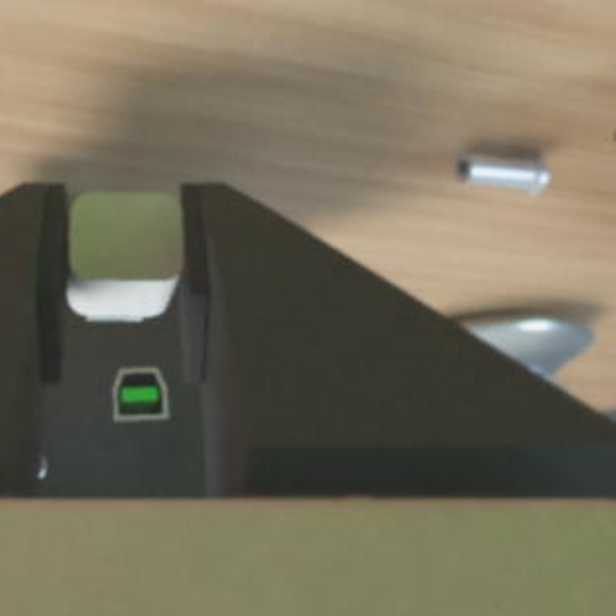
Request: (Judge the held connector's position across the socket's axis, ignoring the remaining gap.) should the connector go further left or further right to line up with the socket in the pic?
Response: further right

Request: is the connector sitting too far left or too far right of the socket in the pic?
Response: too far left

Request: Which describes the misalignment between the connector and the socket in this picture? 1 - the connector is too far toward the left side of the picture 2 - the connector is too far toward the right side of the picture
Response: 1

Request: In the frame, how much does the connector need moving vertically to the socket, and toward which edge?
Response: 6.4 mm, toward the bottom edge

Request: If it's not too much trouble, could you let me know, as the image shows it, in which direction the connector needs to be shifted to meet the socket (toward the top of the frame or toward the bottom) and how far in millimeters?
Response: Toward the bottom of the frame, 6.4 mm

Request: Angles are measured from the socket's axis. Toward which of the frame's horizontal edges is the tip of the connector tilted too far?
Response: Toward the top edge

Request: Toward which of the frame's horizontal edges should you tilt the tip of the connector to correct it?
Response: Toward the bottom edge
